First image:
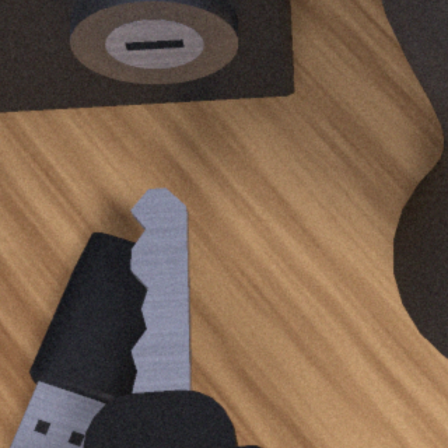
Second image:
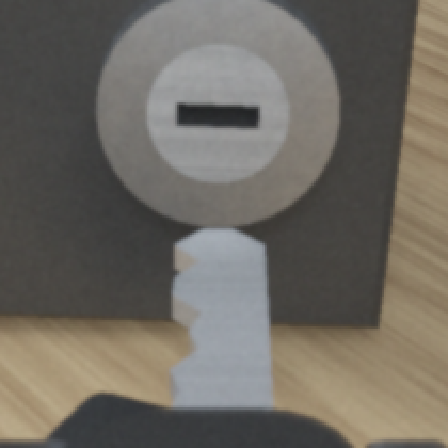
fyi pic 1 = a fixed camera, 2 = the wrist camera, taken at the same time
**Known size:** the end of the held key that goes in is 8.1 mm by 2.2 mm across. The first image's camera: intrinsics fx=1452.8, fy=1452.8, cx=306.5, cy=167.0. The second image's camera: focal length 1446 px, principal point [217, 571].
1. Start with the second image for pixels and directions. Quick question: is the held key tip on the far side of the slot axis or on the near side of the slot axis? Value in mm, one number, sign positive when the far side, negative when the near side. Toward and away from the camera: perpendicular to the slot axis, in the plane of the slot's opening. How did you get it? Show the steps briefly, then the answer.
The second image: tip at [217, 240], slot at [218, 115]
The first image: tip at [158, 191], slot at [154, 44]
Let g be the gap along the axis, d the offset away from the second image's camera, and s the offset to the right in the second image
s ≈ 0.2 mm
In the second image it looks 10.5 mm out along the axis: 0.38 g + 0.92 d = 10.5
In the first image it looks 20.2 mm out along the axis: 0.87 g + 0.49 d - 0.07 s = 20.2
Solving: g = 21.9 mm, d = 2.4 mm
Answer: 2.4
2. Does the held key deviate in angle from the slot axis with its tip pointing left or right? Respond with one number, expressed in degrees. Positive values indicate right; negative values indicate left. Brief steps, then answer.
Tip at [217, 240]
30 mm back along its center line: [217, 434]
If it were straight, that would be at [214, 434]
The difference has a component of 3.2 px right
At about 13.88 px/mm, that's 3.2 / 13.88 = 0.2 mm
Its back end leans asin(0.2 / 30) = 0° that way
Answer: 0
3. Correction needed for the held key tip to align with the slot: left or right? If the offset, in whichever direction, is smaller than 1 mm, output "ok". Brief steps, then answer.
Tip at [217, 240], slot at [218, 115]
Gap along the axis ≈ 22.0 mm
Pushed straight in, it lands at [219, 137]
Its miss has a component of 1.5 px right
Scale that way ≈ 10.09 px/mm
Offset = 1.5 / 10.09 = 0.1 mm
Answer: ok
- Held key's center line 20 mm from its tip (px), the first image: [159, 329]
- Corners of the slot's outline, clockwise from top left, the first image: [124, 42], [182, 39], [184, 47], [127, 50]
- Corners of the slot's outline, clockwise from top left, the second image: [176, 102], [260, 105], [259, 129], [176, 126]
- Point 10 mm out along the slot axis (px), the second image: [217, 158]
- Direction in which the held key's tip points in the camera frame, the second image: [0.00, -0.64, 0.77]
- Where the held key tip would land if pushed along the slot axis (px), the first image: [158, 52]
